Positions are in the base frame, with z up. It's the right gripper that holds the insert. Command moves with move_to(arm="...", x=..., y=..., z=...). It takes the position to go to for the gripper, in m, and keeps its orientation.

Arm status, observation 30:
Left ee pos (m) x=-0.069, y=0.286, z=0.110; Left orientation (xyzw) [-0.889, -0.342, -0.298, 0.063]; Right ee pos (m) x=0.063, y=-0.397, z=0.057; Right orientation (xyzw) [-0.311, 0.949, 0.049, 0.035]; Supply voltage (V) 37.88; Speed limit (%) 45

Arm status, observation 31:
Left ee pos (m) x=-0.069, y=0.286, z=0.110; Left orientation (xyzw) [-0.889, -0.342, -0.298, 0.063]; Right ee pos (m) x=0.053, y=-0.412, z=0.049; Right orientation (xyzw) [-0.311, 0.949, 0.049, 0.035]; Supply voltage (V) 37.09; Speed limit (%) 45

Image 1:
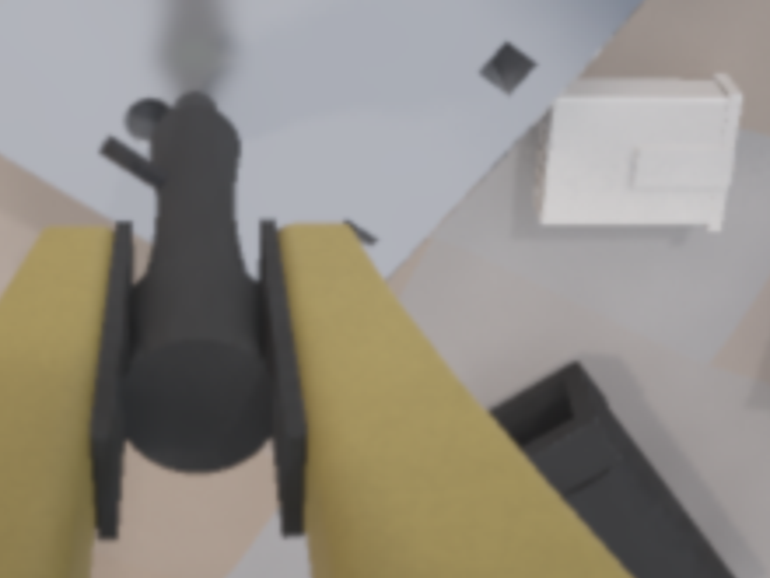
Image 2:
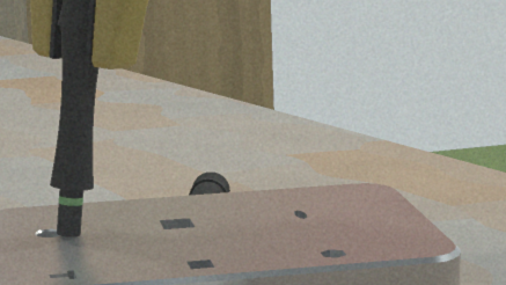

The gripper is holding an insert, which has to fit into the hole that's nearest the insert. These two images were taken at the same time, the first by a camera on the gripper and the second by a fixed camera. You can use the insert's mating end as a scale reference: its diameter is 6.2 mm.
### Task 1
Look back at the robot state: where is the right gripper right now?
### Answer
x=0.053, y=-0.412, z=0.049
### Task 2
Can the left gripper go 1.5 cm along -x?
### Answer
move_to(arm="left", x=-0.084, y=0.286, z=0.110)
